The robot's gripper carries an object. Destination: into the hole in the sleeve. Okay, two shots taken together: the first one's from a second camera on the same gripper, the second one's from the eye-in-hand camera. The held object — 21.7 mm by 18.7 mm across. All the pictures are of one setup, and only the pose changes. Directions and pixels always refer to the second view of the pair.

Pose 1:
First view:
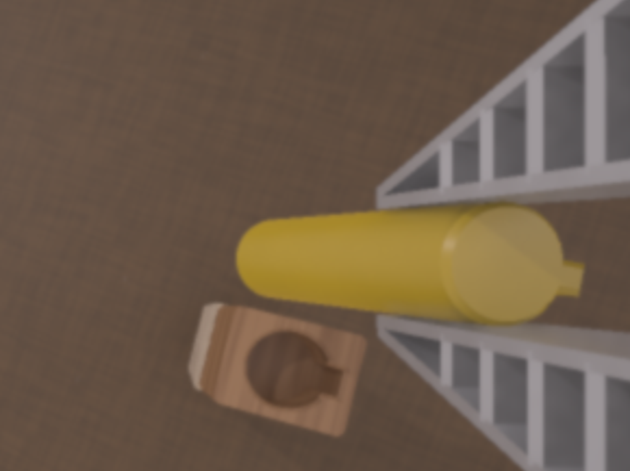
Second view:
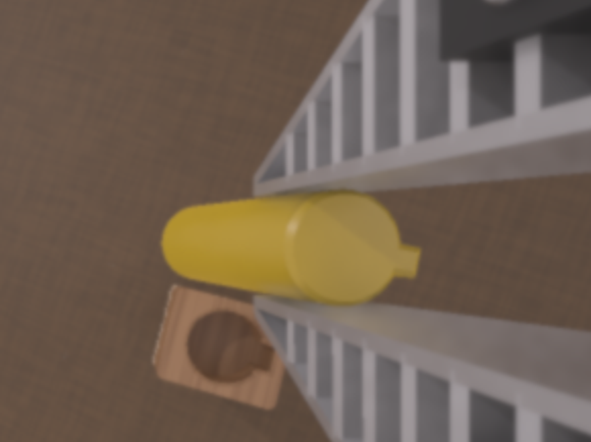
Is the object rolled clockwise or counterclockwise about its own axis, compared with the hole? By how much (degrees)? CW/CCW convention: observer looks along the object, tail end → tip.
3.0° counterclockwise

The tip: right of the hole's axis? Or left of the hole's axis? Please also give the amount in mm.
9.6 mm left

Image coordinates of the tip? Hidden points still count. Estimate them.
(197, 242)

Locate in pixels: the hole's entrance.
(225, 347)

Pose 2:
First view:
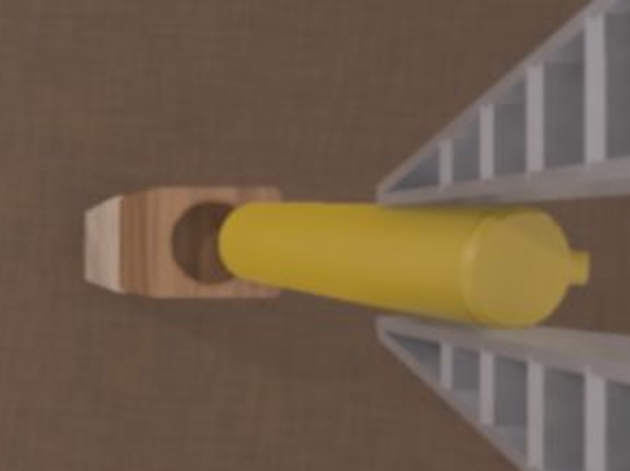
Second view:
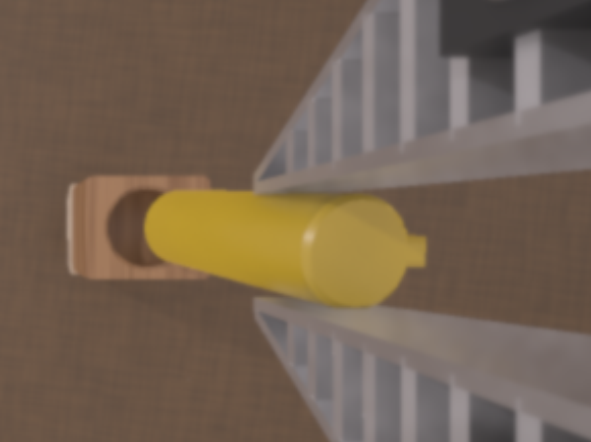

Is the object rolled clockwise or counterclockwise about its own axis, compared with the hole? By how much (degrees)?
0.0°

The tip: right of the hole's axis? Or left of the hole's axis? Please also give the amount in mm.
5.5 mm right

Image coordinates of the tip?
(178, 226)

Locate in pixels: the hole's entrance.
(147, 227)
